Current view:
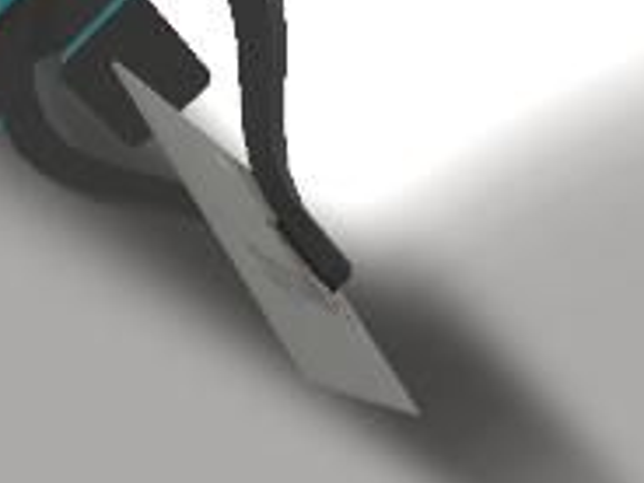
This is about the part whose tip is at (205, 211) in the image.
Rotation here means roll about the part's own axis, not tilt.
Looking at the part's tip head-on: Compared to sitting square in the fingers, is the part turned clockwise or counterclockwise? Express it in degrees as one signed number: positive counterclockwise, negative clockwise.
-7
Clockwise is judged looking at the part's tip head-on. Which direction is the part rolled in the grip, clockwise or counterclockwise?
Clockwise
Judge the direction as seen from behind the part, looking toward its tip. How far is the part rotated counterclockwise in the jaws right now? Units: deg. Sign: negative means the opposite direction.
7
